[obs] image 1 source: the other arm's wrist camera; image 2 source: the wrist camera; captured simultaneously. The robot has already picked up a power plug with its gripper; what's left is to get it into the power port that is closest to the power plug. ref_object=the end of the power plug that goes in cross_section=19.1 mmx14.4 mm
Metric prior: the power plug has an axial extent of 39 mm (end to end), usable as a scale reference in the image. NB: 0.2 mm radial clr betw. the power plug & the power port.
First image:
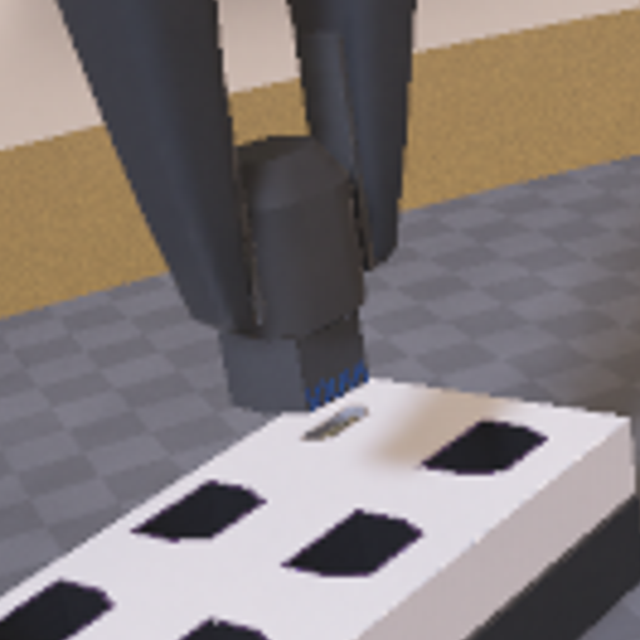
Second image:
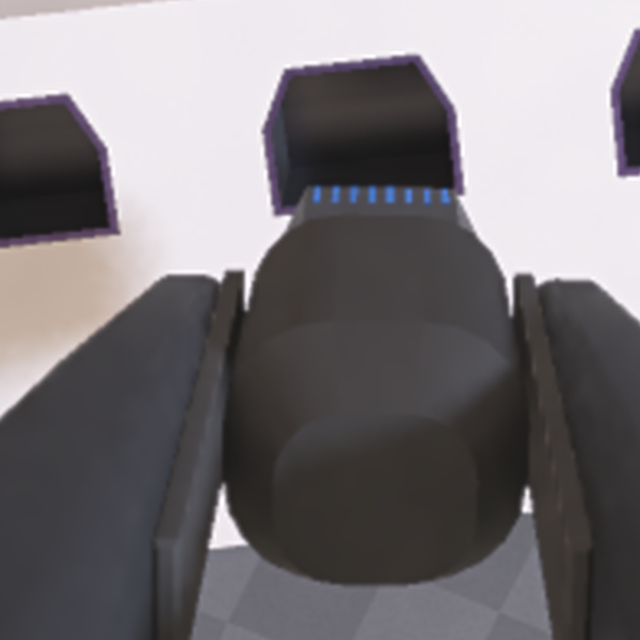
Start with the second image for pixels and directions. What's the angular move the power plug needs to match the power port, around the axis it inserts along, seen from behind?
8 degrees counterclockwise

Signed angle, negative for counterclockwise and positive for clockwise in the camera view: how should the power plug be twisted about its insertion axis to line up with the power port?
-8°

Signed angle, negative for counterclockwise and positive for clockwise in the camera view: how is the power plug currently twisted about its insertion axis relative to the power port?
8°

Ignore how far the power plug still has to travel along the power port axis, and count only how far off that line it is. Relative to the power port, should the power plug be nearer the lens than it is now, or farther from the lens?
Nearer

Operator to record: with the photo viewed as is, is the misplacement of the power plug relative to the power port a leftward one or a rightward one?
Rightward
